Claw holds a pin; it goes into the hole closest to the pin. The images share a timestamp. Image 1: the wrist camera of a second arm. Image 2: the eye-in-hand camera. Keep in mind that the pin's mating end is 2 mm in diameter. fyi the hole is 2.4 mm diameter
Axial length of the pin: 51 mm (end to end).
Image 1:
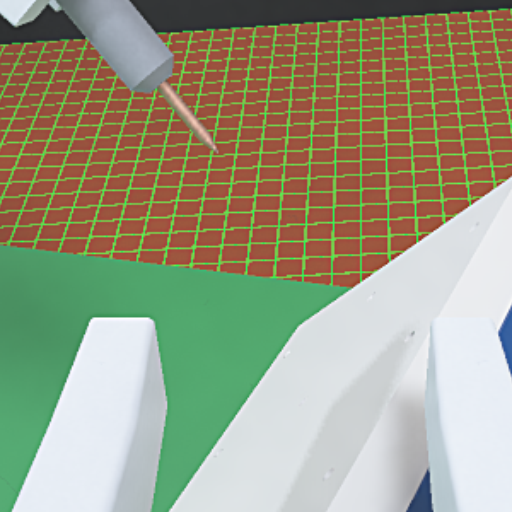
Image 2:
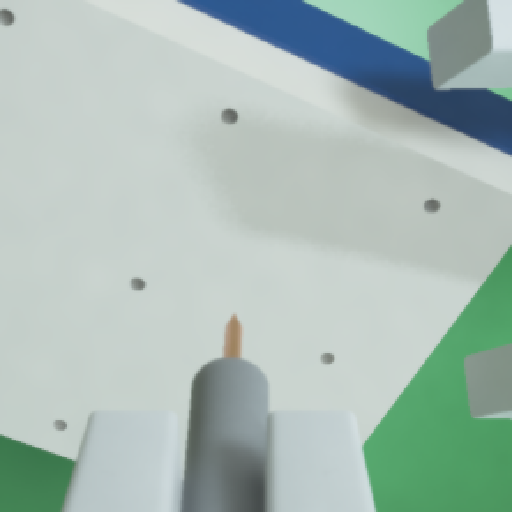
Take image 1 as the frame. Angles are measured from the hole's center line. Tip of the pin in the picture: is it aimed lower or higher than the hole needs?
lower

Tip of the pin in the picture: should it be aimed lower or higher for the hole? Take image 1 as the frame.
higher

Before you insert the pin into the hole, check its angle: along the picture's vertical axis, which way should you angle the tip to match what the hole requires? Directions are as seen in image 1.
Up

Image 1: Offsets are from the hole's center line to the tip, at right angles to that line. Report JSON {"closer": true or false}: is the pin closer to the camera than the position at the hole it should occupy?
{"closer": true}

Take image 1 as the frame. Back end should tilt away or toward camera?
away
